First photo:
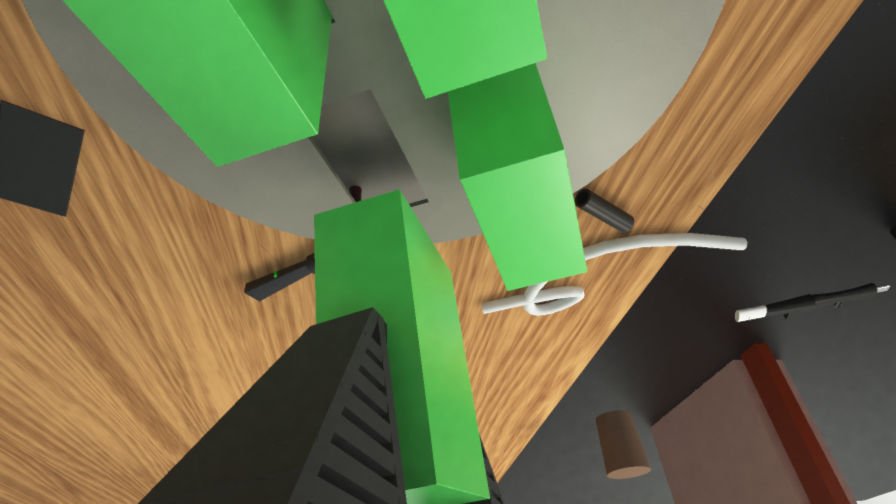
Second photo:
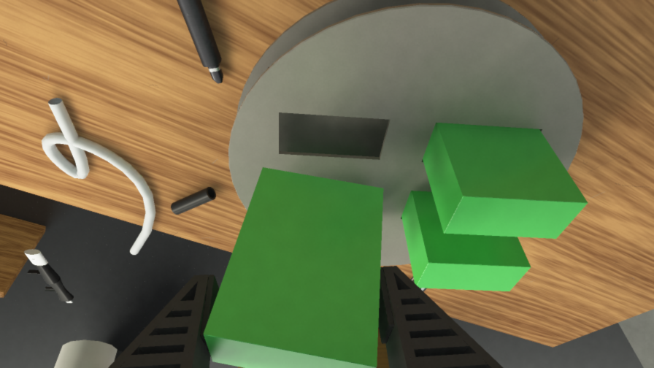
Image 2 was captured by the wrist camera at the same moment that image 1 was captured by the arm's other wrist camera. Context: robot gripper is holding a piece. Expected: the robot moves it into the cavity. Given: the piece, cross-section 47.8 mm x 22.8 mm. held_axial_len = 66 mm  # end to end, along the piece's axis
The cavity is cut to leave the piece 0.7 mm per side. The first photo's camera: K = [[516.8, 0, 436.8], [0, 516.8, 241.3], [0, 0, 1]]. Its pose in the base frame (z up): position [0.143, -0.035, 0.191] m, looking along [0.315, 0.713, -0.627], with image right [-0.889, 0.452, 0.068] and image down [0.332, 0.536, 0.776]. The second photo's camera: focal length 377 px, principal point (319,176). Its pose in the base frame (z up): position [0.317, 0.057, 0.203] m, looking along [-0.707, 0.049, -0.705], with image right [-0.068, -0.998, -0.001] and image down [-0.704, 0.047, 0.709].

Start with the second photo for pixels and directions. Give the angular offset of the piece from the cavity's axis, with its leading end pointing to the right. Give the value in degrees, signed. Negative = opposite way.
8

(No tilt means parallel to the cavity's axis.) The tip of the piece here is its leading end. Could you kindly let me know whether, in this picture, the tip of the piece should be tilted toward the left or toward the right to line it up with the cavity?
The tip should be tilted toward the left.

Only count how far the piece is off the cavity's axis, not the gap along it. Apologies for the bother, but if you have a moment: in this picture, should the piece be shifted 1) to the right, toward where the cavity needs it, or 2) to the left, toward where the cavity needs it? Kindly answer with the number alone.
1

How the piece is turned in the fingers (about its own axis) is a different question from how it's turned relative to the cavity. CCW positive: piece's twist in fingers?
-4°

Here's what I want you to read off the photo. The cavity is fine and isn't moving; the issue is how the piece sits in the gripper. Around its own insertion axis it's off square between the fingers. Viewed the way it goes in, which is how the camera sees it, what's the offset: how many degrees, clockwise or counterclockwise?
4 degrees clockwise

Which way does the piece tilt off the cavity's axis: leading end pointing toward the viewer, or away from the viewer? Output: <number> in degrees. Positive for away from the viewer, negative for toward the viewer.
-1

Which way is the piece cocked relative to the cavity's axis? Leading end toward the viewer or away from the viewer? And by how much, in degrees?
Toward, 1 deg

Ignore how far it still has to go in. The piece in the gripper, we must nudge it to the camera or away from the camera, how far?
To the camera, 4.9 mm.

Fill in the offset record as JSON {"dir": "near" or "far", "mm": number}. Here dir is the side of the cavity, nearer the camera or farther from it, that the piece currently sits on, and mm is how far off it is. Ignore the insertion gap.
{"dir": "far", "mm": 4.9}

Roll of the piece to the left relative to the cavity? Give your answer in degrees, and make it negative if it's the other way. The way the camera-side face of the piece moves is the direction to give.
-1

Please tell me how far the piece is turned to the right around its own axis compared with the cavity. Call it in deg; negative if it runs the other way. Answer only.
1
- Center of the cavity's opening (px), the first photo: (367,162)
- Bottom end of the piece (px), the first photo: (390,246)
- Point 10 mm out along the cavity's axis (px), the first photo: (367,185)
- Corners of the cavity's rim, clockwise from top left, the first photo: (292,115), (370,88), (429,202), (365,220)
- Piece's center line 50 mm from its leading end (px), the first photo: (410,427)
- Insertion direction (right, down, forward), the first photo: [-0.07, -0.78, 0.63]
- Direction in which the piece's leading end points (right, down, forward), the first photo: [-0.14, -0.84, 0.52]
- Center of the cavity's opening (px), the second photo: (332,137)
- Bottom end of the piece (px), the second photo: (320,196)
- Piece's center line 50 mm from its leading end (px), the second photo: (297,312)
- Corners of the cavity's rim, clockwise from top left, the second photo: (278,112), (390,119), (379,159), (278,153)
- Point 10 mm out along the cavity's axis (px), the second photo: (332,151)
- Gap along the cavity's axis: 31.9 mm
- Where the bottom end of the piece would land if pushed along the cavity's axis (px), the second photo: (319,145)
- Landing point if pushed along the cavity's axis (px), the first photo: (389,169)

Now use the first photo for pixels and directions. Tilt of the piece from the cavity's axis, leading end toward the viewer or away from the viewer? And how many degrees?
Toward, 7 deg

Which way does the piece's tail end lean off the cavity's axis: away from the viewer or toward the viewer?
Away
